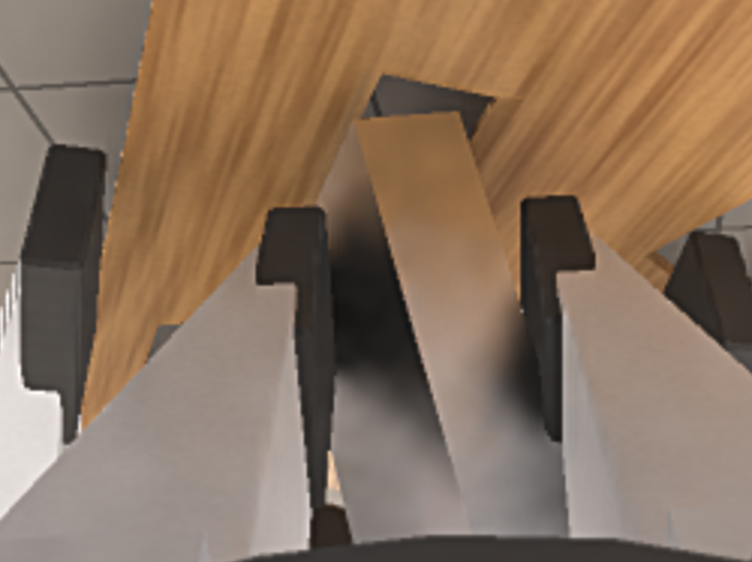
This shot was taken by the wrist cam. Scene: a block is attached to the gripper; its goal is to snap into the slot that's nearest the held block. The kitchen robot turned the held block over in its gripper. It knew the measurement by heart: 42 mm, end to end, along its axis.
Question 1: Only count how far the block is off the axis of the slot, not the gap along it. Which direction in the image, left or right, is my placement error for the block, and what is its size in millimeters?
Left, 3 mm

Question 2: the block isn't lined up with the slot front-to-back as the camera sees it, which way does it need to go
back, away from the camera

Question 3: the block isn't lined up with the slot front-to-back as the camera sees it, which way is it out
forward, toward the camera

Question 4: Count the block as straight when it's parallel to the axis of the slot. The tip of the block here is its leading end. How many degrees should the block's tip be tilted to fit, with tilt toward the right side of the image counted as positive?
17°

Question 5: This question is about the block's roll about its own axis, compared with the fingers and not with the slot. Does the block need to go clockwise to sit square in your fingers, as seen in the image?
No

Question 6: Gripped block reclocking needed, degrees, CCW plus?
+18°

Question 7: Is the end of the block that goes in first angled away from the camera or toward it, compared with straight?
toward

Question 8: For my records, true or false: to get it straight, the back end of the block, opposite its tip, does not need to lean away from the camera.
True

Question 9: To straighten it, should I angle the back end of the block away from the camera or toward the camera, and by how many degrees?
Toward the camera, 4 degrees
